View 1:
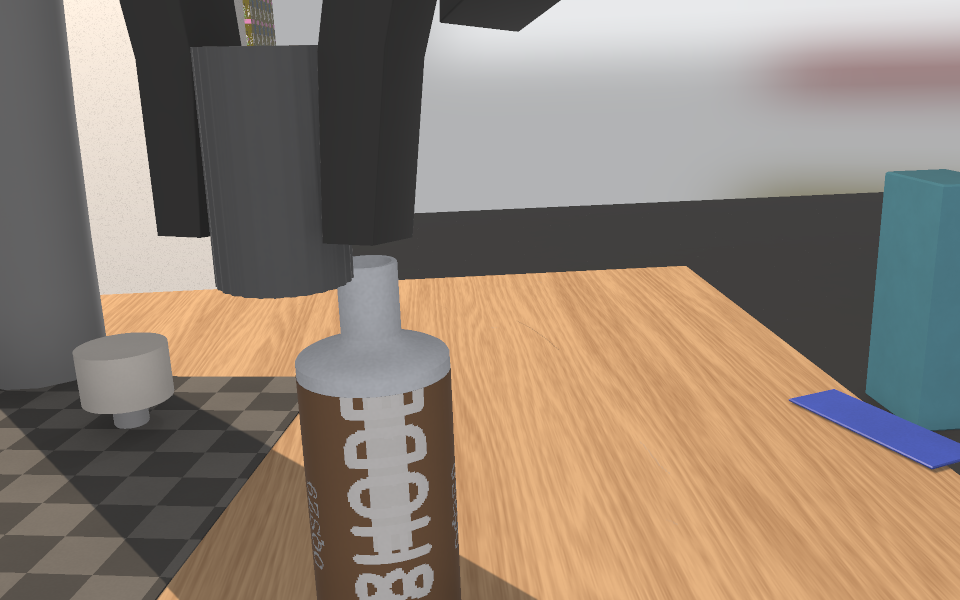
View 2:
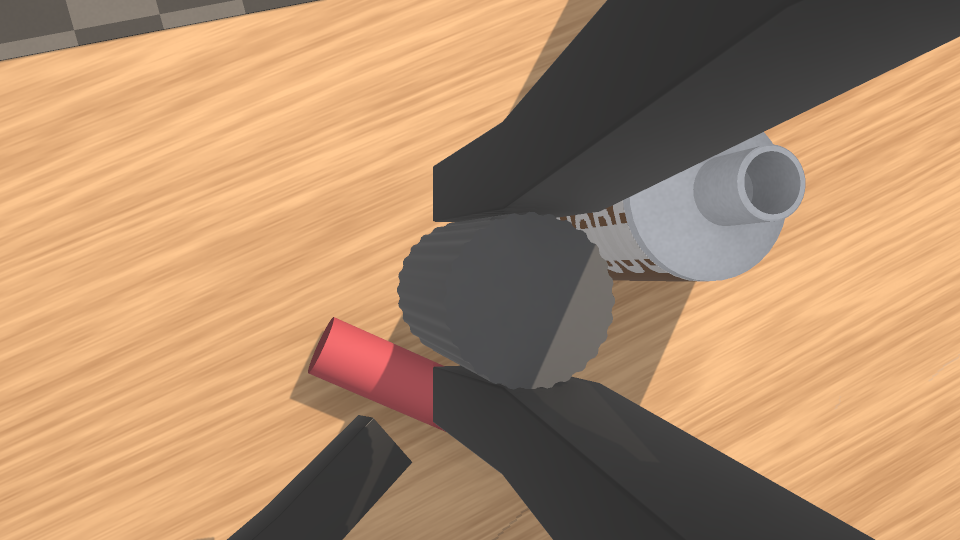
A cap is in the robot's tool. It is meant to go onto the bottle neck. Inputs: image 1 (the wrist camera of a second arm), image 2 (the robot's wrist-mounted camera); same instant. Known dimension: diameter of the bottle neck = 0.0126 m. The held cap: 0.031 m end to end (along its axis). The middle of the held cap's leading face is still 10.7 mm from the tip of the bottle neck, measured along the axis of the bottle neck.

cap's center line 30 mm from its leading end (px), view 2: (527, 300)
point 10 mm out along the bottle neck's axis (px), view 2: (809, 176)
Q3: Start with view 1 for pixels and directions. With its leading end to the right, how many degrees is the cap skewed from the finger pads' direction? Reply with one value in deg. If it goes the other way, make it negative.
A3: -1
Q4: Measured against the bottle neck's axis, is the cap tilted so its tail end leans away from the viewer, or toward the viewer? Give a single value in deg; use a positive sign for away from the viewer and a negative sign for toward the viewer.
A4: -1
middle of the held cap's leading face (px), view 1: (285, 279)
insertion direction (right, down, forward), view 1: [0.03, 0.96, 0.27]
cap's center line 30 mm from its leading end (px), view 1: (267, 55)
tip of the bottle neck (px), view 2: (772, 182)
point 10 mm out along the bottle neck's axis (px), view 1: (362, 213)
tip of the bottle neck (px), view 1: (366, 261)
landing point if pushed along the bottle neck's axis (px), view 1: (292, 352)
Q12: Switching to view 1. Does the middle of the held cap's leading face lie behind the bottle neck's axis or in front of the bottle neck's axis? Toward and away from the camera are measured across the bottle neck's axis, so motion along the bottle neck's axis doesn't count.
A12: in front
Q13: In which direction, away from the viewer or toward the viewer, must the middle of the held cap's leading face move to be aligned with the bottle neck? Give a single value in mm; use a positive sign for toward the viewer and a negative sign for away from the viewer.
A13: -55.6
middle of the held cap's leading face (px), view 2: (464, 289)
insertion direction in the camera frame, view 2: [-0.25, 0.00, 0.97]
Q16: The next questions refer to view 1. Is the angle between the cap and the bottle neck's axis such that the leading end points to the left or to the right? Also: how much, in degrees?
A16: left, 1°
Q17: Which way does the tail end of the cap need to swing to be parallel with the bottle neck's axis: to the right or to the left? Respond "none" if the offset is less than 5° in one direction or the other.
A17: none
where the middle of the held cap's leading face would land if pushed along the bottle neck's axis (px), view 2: (447, 288)
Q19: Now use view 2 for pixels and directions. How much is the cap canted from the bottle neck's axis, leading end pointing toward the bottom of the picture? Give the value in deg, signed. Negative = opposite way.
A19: -1
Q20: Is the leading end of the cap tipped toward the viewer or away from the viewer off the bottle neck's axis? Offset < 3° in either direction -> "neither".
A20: neither
